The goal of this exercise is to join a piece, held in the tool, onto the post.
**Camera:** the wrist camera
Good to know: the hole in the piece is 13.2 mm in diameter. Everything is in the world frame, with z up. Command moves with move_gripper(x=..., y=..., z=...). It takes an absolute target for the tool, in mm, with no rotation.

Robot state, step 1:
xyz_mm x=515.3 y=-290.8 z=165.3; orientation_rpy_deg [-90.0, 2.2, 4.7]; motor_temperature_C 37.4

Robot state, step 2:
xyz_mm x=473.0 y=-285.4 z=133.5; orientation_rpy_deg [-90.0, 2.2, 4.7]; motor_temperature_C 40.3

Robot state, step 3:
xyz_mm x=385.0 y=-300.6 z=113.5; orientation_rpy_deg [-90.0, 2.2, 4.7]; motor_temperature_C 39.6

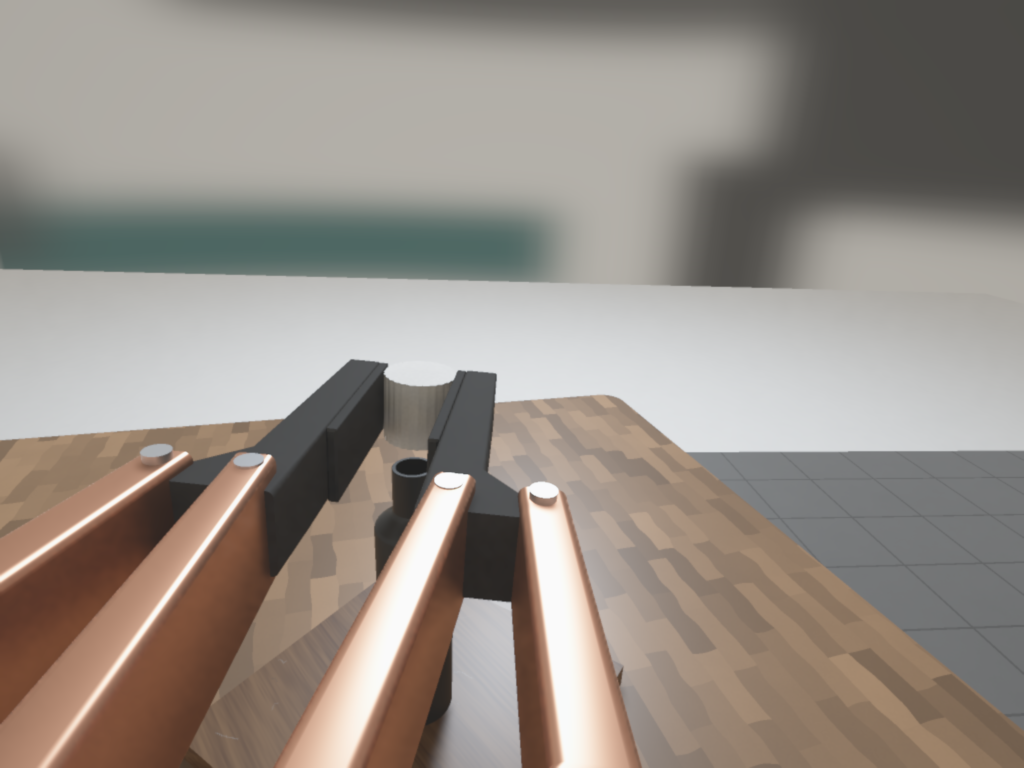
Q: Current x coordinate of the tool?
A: 385.0 mm
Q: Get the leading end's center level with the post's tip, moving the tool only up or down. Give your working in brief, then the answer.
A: Now at x=385.0 y=-300.6 z=113.5
Move by x=0.0 y=0.0 z=-11.7
x: 385.0 + 0.0 = 385.0
y: -300.6 + 0.0 = -300.6
z: 113.5 - 11.7 = 101.8
Final answer: move_gripper(x=385.0, y=-300.6, z=101.8)
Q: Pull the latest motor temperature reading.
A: 39.6 C
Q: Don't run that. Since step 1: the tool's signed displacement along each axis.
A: x=-130.3 y=-9.8 z=-51.8
